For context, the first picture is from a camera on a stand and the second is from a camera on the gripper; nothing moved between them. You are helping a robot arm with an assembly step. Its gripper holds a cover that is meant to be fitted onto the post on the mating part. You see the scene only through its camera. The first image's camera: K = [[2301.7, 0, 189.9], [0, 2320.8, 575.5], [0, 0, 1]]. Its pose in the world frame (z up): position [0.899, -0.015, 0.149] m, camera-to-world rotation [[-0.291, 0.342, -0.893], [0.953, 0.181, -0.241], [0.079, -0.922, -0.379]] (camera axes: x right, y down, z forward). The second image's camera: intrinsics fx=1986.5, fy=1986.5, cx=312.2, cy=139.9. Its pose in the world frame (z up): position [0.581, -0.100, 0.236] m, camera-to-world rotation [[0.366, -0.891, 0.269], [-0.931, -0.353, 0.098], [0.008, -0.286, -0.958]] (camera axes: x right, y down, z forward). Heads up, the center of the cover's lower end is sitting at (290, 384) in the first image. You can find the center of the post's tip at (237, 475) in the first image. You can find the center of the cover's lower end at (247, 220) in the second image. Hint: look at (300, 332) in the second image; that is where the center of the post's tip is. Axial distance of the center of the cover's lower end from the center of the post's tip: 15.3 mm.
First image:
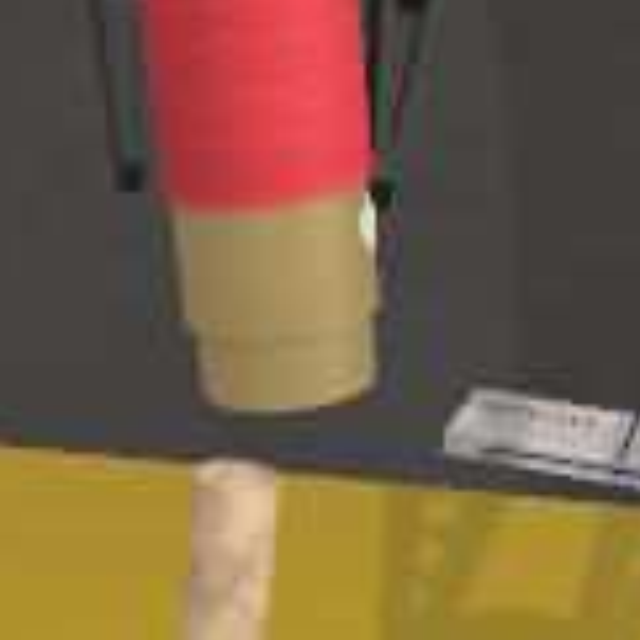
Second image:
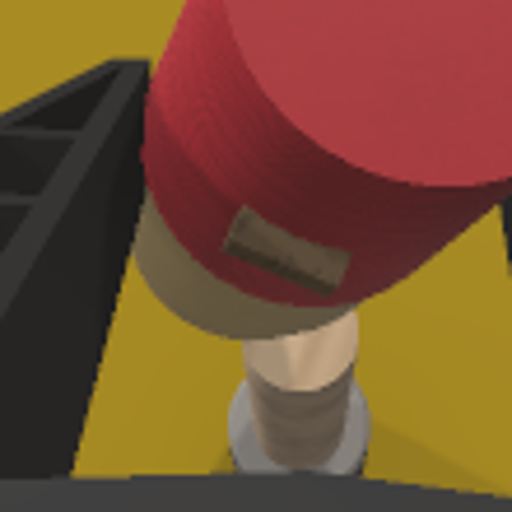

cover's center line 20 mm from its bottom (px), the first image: (273, 232)
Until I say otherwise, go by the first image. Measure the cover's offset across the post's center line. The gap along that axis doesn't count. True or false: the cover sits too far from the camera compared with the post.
False
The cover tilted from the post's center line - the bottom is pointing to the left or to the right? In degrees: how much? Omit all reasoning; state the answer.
11° right
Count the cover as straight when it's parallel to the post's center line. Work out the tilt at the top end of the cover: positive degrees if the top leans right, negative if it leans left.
-11°
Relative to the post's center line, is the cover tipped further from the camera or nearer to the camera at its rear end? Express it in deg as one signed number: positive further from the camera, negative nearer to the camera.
-1
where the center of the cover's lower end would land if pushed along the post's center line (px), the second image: (251, 259)
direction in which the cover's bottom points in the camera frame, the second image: [-0.21, 0.27, 0.94]
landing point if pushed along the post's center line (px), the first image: (279, 496)
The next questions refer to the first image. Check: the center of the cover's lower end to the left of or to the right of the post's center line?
right
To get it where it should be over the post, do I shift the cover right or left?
left
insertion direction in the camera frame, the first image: [-0.08, 0.92, 0.38]
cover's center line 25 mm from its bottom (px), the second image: (303, 147)
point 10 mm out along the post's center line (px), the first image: (244, 403)
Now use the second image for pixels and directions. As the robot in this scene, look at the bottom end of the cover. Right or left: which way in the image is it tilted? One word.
left
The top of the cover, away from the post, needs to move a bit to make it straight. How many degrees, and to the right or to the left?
12° to the left
